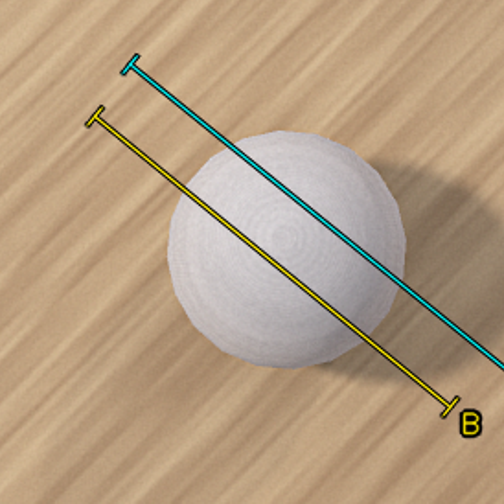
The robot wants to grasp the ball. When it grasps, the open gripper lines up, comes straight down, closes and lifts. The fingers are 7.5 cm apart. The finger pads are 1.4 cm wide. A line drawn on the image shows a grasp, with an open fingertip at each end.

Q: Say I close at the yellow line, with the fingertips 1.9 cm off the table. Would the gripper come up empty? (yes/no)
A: no
